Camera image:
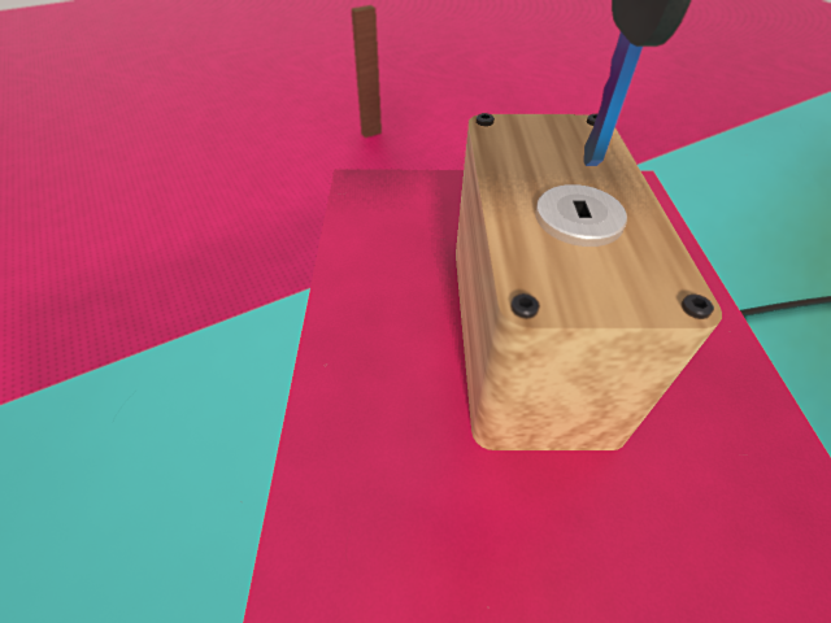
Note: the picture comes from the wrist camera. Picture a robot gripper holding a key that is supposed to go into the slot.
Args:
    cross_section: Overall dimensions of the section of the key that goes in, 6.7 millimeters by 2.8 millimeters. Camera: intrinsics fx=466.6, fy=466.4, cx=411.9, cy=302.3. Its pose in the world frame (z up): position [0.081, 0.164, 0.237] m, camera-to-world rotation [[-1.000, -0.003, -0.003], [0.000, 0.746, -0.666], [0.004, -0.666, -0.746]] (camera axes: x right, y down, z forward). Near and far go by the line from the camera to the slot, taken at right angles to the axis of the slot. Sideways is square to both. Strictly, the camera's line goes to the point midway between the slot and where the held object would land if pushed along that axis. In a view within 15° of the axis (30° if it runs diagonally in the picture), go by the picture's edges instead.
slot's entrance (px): x=582, y=209
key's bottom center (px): x=590, y=163
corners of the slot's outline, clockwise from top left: x=572, y=200, x=585, y=200, x=592, y=218, x=579, y=217
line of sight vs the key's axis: 60.9°
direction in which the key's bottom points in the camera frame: [-0.01, 0.67, 0.74]
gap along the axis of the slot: 11 mm
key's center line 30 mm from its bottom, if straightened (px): x=634, y=28
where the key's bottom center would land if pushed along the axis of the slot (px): x=578, y=199

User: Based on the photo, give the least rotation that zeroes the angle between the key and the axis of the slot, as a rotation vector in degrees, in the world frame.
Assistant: [0, 0, 0]

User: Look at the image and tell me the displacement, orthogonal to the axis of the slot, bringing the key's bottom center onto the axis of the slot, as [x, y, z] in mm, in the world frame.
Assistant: [0.0, 4.0, 0.0]

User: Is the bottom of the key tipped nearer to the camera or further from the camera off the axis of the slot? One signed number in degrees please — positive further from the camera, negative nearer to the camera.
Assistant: -0.3

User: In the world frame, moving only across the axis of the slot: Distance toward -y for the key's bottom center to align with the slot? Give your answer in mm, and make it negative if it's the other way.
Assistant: -4

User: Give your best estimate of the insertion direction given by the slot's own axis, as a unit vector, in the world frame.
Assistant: [0.00, 0.00, -1.00]

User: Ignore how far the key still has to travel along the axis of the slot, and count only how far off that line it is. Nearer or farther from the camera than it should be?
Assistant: farther

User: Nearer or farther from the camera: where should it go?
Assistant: nearer
